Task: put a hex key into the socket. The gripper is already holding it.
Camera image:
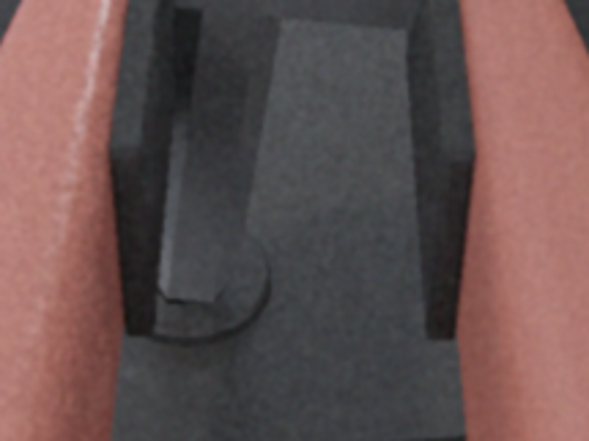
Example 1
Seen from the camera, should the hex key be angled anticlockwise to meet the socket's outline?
Yes
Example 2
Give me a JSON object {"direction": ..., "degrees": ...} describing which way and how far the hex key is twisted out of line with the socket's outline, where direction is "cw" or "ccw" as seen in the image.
{"direction": "cw", "degrees": 7}
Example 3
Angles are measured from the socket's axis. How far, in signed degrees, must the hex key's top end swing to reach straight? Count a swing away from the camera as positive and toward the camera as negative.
+6°
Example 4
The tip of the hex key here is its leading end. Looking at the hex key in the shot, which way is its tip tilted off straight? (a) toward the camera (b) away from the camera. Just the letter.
b
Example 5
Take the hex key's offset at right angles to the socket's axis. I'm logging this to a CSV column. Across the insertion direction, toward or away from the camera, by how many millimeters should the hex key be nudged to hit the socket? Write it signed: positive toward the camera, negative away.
-2.6
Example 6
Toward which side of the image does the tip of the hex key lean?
Left
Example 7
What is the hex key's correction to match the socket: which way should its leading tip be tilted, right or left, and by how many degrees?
Right, 7 degrees
